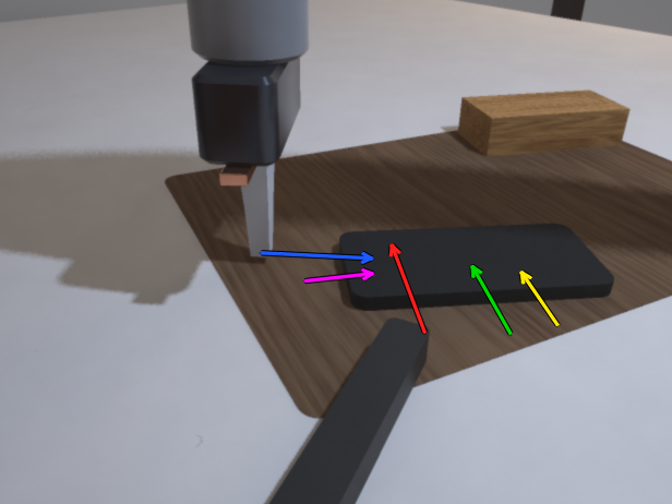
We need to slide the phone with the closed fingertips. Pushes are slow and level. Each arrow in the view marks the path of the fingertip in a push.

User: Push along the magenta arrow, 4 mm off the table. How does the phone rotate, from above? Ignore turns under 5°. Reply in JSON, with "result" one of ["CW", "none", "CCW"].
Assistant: {"result": "none"}

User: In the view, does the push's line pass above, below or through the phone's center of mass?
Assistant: Through it

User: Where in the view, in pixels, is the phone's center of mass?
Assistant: [470, 262]

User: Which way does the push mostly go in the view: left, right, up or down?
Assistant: right

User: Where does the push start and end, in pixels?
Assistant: From [305, 280] to [372, 273]
